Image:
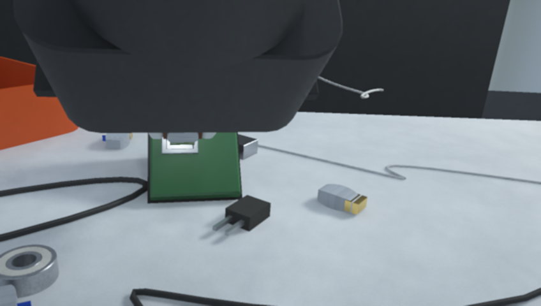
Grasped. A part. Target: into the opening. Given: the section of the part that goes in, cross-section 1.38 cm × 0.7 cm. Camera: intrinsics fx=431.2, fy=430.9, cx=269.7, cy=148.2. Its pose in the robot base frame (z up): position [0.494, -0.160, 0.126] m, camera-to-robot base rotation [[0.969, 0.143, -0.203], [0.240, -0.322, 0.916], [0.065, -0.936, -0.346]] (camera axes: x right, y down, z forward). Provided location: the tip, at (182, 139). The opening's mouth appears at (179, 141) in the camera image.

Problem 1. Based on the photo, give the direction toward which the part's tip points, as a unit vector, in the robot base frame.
[-0.35, 0.72, -0.60]
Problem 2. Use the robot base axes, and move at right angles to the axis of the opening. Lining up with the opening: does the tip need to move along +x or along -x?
-x
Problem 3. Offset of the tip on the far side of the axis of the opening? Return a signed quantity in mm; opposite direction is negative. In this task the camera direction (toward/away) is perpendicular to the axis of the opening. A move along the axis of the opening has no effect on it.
-8
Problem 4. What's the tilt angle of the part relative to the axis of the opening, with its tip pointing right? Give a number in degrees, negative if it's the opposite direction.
0
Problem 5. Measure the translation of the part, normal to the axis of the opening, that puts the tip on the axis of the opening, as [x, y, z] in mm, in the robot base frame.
[-3.0, 4.3, 5.9]
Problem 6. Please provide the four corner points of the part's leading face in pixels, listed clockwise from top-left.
(170, 134), (193, 133), (193, 145), (170, 145)
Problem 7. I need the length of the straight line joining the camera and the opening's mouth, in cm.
27.5 cm
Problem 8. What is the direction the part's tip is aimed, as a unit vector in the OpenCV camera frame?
[-0.21, 0.28, 0.94]
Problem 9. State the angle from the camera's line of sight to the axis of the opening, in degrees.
22
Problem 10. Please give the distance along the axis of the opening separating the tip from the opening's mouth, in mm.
23
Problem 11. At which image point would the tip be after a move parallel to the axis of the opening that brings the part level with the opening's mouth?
(181, 153)
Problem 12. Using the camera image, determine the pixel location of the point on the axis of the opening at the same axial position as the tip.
(180, 126)
